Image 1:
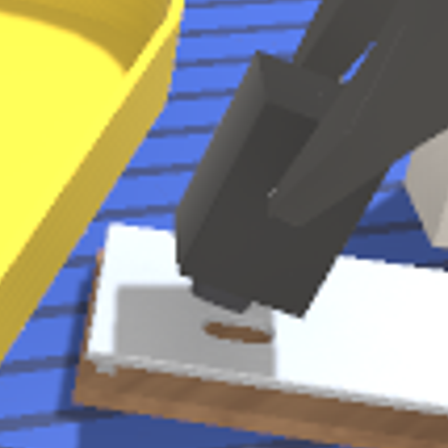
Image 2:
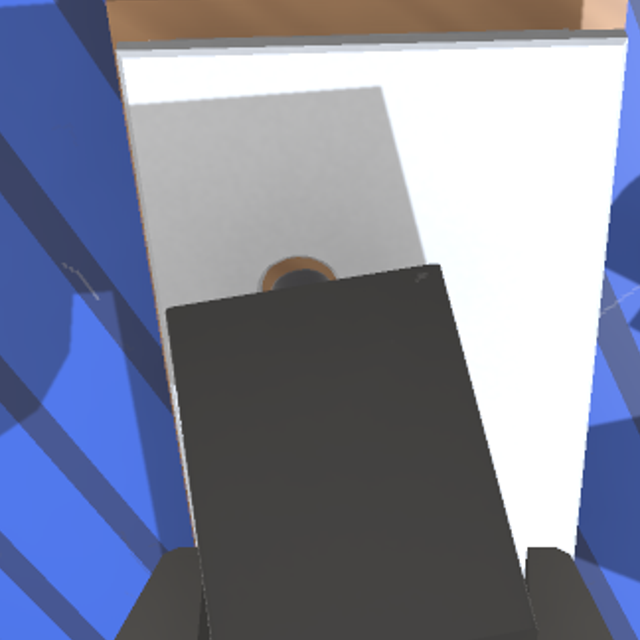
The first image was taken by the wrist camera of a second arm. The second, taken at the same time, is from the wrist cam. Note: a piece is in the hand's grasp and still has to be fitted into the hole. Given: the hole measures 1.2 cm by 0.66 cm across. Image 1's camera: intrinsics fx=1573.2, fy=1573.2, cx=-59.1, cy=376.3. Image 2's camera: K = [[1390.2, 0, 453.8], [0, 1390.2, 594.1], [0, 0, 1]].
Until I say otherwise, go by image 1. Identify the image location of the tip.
(218, 299)

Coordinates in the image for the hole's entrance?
(238, 328)

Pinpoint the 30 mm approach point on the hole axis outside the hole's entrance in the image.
(272, 174)

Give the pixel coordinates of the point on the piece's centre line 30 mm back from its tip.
(301, 144)

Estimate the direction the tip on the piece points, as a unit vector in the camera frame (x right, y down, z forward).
[-0.34, 0.77, 0.54]

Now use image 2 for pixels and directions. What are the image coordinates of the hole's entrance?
(302, 319)

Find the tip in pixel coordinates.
(304, 310)

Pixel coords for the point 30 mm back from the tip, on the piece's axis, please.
(368, 625)

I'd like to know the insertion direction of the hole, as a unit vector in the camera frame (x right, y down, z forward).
[-0.09, -0.71, 0.70]

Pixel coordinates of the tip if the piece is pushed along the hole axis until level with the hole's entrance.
(303, 277)

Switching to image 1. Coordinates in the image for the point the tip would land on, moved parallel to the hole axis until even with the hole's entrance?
(213, 322)

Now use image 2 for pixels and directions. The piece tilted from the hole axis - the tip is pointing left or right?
left

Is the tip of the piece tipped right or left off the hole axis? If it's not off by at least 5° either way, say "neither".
left

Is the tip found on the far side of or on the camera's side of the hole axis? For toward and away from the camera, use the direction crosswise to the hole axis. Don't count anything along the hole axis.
camera's side

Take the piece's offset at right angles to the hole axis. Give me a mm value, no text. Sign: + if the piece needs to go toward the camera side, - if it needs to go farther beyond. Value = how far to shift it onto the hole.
-4.2

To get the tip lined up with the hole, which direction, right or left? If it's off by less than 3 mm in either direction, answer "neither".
neither

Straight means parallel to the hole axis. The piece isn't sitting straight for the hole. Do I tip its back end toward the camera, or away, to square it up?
Toward

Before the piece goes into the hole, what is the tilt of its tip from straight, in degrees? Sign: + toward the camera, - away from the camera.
+15°

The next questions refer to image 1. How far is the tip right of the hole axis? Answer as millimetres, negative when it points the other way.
-4.2

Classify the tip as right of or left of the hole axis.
left

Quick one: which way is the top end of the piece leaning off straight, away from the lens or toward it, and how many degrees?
Away from the lens, 9°

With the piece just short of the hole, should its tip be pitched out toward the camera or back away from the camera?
Back away from the camera
